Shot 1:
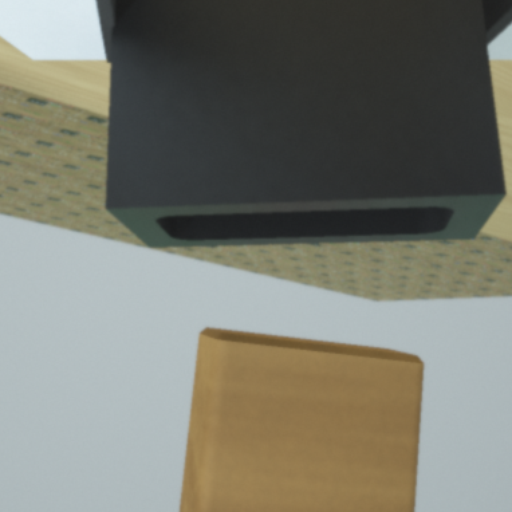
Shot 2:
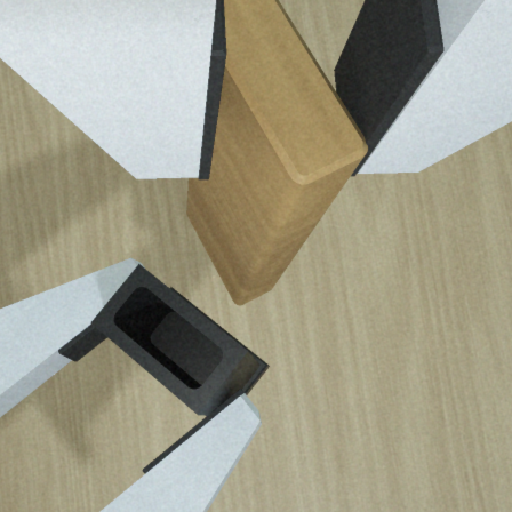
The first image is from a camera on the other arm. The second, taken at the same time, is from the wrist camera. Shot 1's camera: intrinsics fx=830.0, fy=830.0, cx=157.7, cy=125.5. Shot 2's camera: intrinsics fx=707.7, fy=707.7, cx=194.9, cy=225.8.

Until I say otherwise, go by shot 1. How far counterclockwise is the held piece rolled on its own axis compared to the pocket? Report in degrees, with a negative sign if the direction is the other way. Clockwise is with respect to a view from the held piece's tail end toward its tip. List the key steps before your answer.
Across its tip, its midline runs from (213, 329) to (403, 352)
Matched to the pocket, that would run from (211, 327) to (414, 355)
So it's rolled about 23° clockwise
Answer: -23

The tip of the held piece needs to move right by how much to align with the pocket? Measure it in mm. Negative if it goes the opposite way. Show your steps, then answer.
Tip at (310, 341), pocket at (301, 225)
Gap along the axis ≈ 8.3 mm
Pushed straight in, it lands at (306, 268)
Its miss has a component of 3.5 px right
Scale that way ≈ 9.69 px/mm
Offset = 3.5 / 9.69 = 0.4 mm
Answer: -0.4

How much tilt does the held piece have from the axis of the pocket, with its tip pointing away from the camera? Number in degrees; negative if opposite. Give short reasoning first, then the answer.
If it were straight, the held piece would be seen about 85° from end-on
It's seen about 93° from end-on
Its tail end leans 93 - 85 = 8° farther from the camera, so its tip points closer to the camera
Answer: -8

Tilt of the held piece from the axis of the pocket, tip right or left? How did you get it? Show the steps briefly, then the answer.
Tip at (310, 341)
10 mm back along its center line: (302, 432)
If it were straight, that would be at (314, 434)
The difference has a component of 12.2 px left
At about 9.12 px/mm, that's 12.2 / 9.12 = 1.3 mm
Its tail end leans asin(1.3 / 10) = 7° that way, so its tip points right
Answer: Right

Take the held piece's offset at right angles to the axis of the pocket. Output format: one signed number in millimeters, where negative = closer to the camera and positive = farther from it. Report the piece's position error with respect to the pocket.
23.3

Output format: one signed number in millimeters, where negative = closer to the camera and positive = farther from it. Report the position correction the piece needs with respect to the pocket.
-23.3

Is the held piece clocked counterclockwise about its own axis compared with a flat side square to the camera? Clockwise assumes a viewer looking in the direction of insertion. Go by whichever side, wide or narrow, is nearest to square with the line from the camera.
No

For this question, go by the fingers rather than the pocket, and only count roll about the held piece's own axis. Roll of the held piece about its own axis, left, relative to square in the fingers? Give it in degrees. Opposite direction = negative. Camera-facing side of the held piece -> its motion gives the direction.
25

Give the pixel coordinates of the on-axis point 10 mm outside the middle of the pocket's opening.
(306, 337)

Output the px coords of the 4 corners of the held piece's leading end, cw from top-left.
(204, 326), (387, 348), (420, 355), (222, 332)

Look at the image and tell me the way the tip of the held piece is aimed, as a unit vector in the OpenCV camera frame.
[0.12, -0.98, 0.18]

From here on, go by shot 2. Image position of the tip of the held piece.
(229, 249)

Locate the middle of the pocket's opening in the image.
(167, 336)

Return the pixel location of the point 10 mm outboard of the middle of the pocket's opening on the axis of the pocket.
(158, 331)

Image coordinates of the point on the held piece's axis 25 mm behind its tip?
(239, 215)

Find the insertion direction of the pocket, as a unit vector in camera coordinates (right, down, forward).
[0.16, 0.27, 0.95]

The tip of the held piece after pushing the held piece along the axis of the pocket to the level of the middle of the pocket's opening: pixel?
(233, 257)
